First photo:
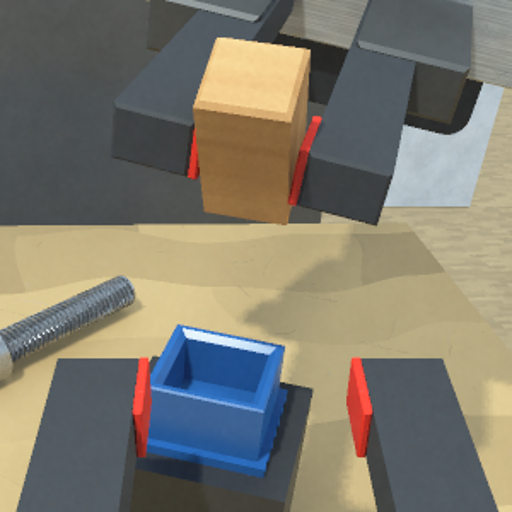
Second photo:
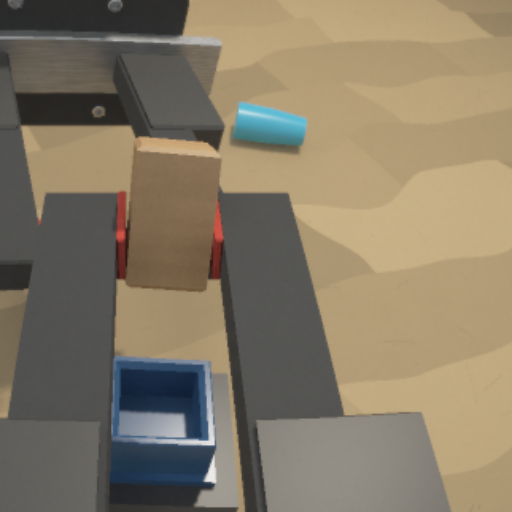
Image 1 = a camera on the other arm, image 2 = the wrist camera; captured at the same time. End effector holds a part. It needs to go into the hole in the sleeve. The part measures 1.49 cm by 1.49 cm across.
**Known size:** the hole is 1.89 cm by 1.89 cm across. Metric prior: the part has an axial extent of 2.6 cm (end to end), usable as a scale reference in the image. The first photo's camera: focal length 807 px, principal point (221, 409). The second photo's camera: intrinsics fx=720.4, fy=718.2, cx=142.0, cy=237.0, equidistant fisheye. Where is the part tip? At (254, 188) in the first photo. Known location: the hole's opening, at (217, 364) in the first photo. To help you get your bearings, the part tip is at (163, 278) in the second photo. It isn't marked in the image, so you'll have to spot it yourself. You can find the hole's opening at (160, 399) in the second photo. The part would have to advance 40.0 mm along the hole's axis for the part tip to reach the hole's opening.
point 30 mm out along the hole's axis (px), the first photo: (230, 234)
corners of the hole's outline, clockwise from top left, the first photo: (186, 332), (270, 349), (252, 399), (162, 380)
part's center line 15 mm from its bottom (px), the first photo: (253, 127)
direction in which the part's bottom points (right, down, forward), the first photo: [0.05, 0.41, 0.91]
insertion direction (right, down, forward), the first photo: [-0.08, 0.78, 0.62]
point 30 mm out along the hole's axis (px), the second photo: (176, 315)
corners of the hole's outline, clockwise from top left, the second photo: (120, 365), (198, 368), (202, 435), (118, 431)
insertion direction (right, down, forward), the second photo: [-0.08, 0.73, 0.68]
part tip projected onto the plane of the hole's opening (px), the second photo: (144, 396)
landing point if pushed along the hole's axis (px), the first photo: (234, 369)
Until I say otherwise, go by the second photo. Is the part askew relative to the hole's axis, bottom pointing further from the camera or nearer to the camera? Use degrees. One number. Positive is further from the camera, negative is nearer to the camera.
-28
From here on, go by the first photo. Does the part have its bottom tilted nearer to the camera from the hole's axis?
no
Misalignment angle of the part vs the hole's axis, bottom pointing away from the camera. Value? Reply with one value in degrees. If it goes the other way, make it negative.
+28
